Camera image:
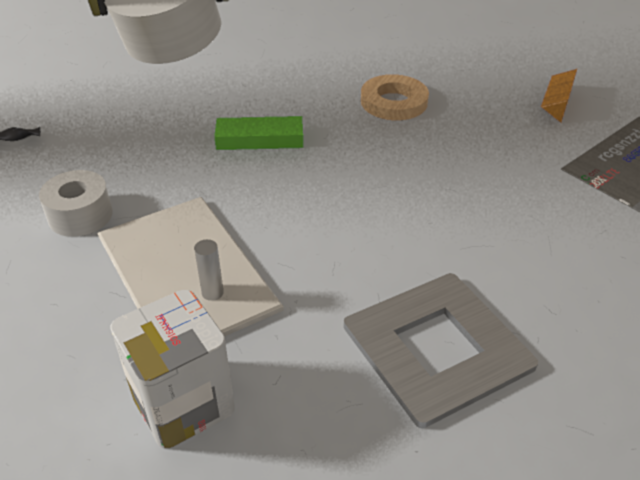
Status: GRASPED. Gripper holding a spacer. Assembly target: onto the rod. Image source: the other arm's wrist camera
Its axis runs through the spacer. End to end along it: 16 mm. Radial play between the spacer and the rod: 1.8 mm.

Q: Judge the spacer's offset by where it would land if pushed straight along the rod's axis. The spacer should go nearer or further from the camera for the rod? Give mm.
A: Further, 1.1 mm.
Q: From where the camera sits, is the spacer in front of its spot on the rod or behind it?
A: in front
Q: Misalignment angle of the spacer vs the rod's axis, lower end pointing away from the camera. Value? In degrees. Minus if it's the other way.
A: +8
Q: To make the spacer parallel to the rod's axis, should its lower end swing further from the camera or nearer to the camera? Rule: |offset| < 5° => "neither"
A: Nearer
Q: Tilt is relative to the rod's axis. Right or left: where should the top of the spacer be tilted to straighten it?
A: right
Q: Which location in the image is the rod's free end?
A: x=205, y=247
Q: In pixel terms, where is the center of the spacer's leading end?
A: x=173, y=32
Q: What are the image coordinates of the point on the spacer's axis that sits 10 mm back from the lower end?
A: x=162, y=3
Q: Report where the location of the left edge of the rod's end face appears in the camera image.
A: x=194, y=248
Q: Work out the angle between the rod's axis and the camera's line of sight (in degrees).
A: 47°
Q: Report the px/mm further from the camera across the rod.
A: 1.7
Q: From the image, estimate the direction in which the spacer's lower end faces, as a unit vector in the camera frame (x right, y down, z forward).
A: [0.15, 0.60, 0.79]
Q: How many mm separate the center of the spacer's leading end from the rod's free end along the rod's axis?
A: 89.7 mm
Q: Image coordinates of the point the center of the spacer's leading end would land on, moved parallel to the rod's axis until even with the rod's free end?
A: x=206, y=249
